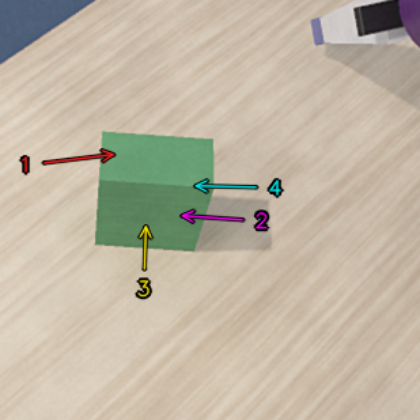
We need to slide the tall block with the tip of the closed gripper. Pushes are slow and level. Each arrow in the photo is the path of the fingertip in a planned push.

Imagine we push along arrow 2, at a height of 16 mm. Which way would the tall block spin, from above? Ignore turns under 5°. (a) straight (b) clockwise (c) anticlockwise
a
